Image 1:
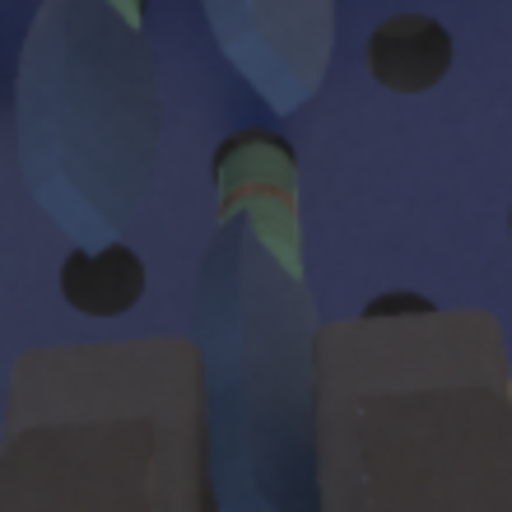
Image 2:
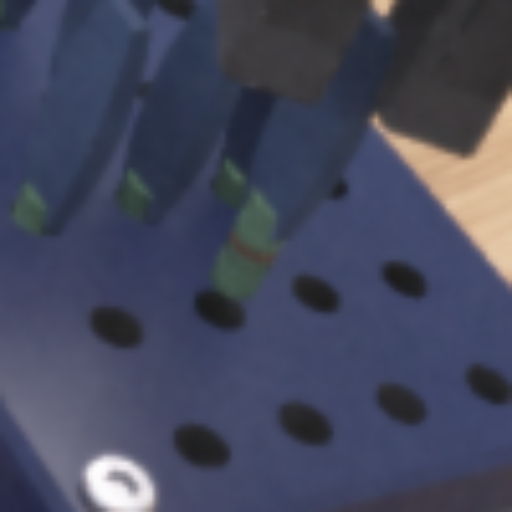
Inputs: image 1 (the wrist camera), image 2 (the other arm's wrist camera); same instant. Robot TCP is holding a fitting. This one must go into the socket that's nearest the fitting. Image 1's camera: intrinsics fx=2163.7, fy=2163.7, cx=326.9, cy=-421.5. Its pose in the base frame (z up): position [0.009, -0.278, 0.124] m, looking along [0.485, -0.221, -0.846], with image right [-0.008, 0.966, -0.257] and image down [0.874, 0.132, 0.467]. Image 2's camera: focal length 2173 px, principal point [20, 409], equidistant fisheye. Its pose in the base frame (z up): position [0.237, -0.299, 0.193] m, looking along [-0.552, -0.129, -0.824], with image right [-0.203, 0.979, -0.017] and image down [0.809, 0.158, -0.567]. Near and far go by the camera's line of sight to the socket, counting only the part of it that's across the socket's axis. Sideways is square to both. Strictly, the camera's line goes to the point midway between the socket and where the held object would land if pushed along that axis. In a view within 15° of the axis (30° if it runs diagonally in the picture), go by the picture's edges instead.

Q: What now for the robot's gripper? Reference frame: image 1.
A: Shift the fitting 1.0 mm further from the camera. Then slide it straight in.
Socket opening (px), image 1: [254, 167]
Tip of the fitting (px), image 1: [256, 175]
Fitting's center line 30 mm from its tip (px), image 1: [266, 490]
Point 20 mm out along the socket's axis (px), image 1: [259, 353]
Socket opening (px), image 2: [220, 309]
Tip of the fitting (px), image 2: [232, 283]
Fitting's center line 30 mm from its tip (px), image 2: [361, 41]
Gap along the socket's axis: 2.8 mm
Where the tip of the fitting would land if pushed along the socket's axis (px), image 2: [221, 303]
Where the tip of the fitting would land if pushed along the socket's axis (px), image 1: [256, 153]
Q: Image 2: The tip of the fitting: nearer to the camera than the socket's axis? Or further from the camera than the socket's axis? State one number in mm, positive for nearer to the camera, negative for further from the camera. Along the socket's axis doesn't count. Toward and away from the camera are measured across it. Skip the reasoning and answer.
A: -1.0
